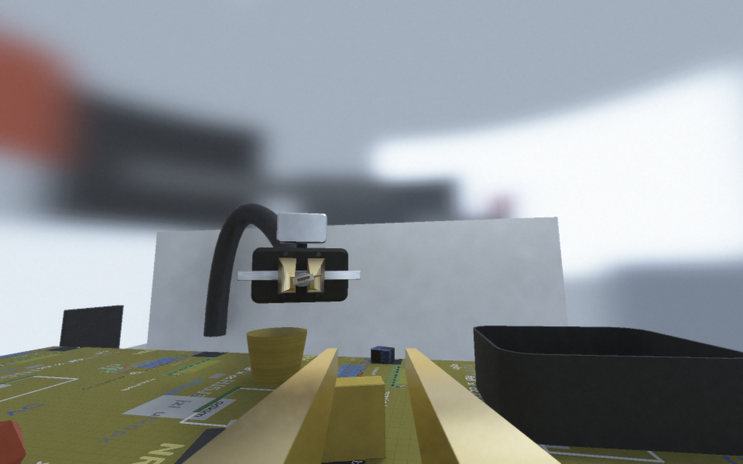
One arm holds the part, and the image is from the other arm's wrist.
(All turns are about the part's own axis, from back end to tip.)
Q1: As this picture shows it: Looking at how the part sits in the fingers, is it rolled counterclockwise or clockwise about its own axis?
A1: counterclockwise
